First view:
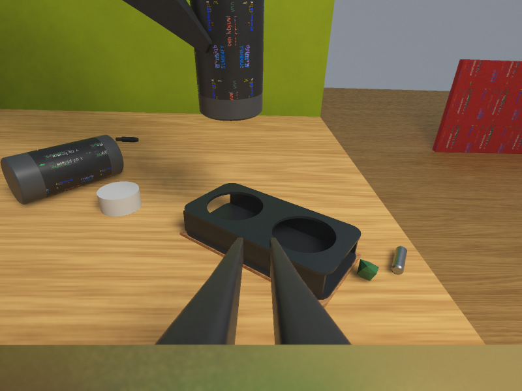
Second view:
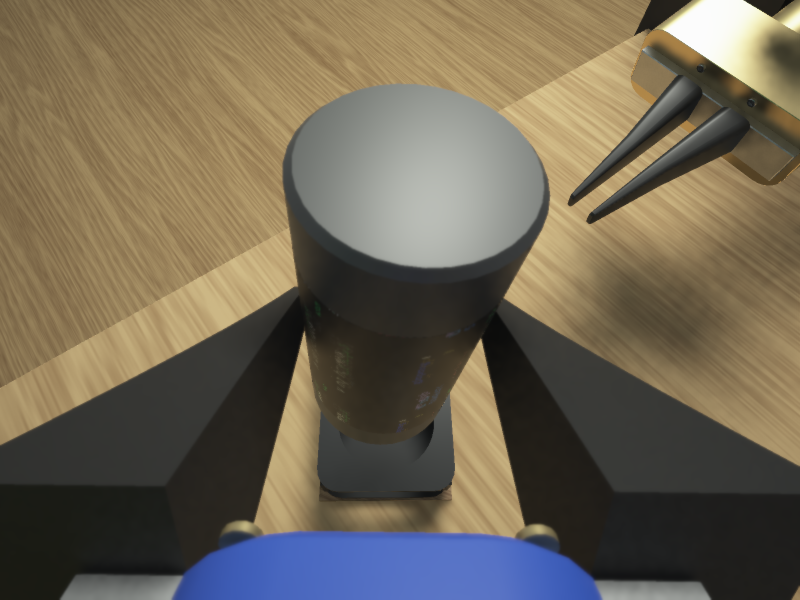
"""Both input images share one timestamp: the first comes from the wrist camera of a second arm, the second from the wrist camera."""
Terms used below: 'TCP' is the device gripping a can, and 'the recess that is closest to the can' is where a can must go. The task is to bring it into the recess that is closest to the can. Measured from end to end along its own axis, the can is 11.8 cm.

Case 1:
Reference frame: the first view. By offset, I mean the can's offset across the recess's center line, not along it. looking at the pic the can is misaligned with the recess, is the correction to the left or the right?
to the right

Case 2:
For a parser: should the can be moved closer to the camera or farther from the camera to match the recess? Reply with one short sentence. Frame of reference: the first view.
It should be moved closer to the camera.

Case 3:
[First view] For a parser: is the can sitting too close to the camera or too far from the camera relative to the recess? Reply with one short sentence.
It is too far from the camera.

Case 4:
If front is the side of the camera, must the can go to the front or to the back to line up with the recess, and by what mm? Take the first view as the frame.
To the front, 7.6 mm.

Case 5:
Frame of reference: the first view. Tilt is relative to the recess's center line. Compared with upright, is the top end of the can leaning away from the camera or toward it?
toward
